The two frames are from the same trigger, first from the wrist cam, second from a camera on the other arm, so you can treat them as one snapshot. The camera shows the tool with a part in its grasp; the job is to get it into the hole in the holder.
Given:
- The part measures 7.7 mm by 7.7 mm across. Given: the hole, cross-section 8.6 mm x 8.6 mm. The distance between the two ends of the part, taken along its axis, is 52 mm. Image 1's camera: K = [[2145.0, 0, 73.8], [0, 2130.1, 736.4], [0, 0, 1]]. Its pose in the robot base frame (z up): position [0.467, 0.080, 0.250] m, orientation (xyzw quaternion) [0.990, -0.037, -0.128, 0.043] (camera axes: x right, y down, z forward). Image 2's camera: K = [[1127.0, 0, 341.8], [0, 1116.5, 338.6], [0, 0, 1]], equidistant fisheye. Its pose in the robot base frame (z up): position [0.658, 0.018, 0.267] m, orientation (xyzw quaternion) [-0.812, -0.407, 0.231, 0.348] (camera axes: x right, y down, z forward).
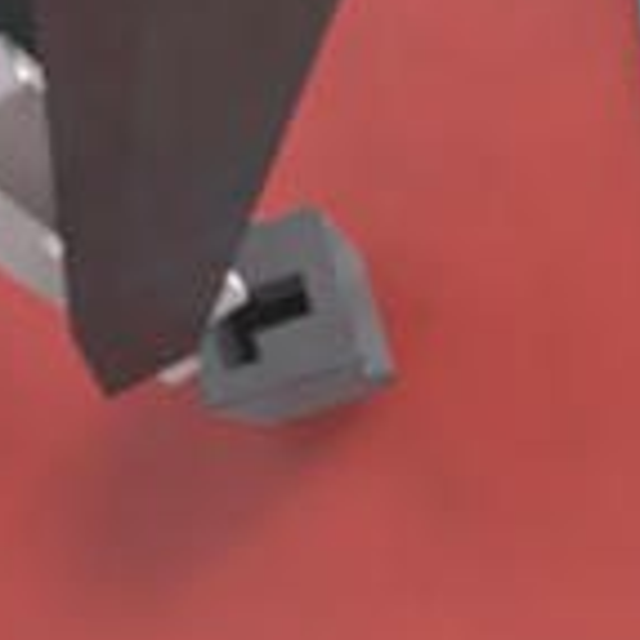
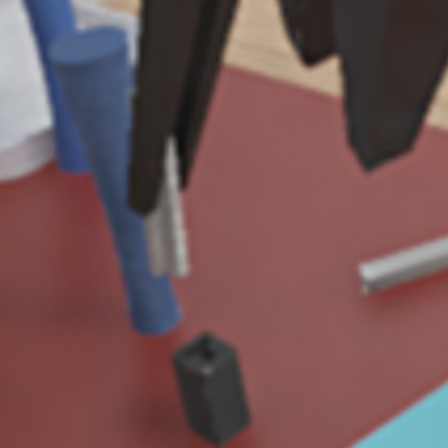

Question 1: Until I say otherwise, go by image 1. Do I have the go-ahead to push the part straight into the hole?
No. Swing the part's rear end 5° down in the image, pivoting on its tip. Roll it 14° clockwise, as seen from its rear end. Shift the part 3.1 mm up in the image. Then guide it straight in.
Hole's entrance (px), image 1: (259, 308)
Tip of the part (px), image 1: (192, 311)
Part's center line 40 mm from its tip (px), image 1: (23, 165)
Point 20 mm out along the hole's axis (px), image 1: (214, 281)
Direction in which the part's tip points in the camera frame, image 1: [0.28, 0.00, 0.96]
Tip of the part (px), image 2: (172, 271)
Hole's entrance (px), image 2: (202, 351)
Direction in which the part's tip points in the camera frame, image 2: [0.02, 0.80, 0.60]
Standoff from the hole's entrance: 29.3 mm
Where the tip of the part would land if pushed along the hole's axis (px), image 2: (193, 356)
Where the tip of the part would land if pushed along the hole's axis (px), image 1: (261, 345)
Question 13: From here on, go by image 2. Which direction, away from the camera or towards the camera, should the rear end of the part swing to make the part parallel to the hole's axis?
Towards
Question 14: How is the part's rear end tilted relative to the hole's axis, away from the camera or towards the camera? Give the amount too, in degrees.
Away, 3°
